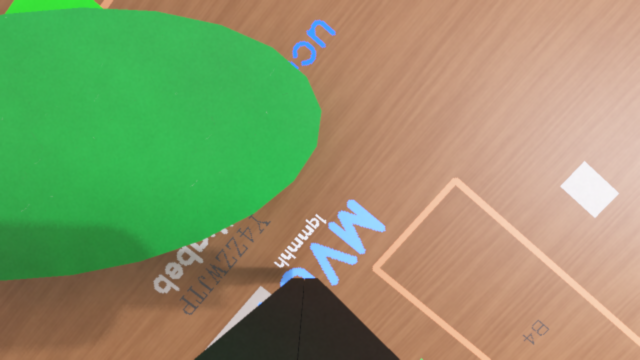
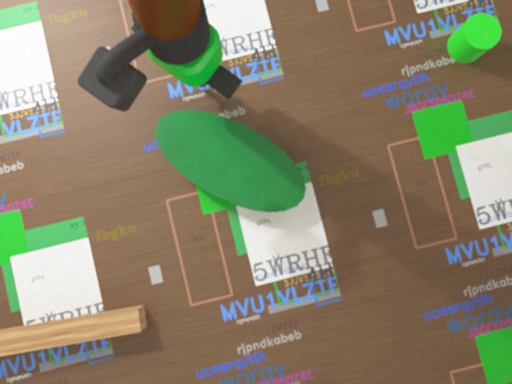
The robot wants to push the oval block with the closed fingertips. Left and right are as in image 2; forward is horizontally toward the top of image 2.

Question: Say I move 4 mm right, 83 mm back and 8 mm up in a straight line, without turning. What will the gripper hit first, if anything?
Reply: The oval block
